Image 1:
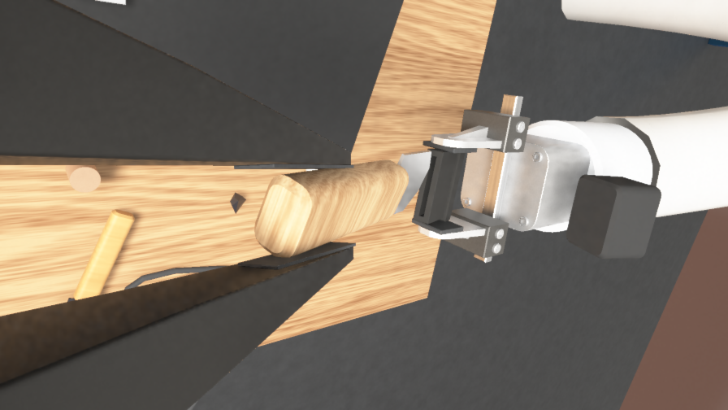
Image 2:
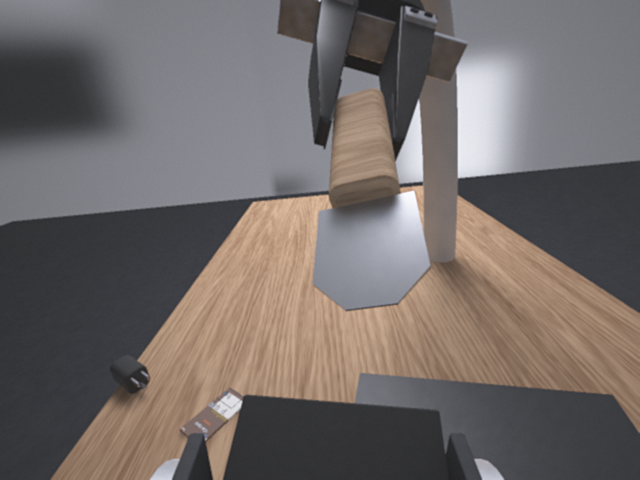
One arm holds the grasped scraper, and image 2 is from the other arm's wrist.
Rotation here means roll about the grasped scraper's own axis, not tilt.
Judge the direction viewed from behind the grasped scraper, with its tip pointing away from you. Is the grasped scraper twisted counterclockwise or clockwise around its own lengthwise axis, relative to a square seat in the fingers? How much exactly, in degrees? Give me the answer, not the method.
clockwise, 30 degrees
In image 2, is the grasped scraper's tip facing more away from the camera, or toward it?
toward
